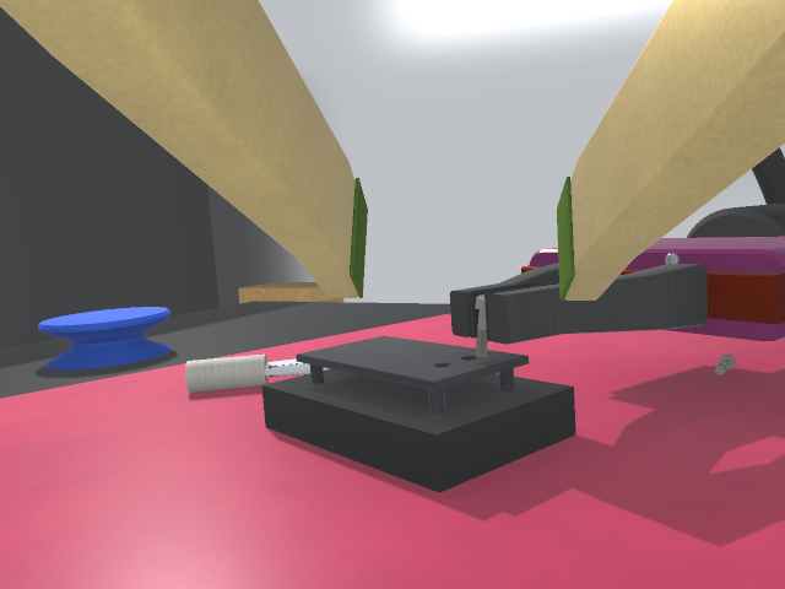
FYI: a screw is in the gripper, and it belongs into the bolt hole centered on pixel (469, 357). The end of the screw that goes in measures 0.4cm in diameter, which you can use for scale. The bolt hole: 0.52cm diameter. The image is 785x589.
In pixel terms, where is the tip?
(480, 355)

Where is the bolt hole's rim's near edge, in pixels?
(469, 359)

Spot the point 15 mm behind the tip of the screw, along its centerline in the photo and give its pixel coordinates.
(485, 313)

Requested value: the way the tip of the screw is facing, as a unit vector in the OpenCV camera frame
[-0.06, 0.96, 0.28]

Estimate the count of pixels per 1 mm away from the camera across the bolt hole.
0.6

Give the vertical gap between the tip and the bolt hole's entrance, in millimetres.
2.1 mm

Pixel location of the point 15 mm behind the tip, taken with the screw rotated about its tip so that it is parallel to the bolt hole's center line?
(478, 311)

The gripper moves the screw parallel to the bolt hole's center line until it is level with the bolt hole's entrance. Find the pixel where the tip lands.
(480, 361)

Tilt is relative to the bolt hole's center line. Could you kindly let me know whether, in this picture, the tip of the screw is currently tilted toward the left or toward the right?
The tip is tilted toward the left.

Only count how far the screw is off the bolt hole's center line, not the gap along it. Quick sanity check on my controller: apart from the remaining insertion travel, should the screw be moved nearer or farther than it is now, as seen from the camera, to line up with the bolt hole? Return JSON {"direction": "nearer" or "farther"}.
{"direction": "farther"}

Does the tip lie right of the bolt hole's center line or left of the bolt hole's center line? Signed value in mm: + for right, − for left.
3.8

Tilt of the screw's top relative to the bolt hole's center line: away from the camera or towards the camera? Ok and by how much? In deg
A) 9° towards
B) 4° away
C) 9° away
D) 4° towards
A

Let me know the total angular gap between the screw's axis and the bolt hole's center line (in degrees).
13°
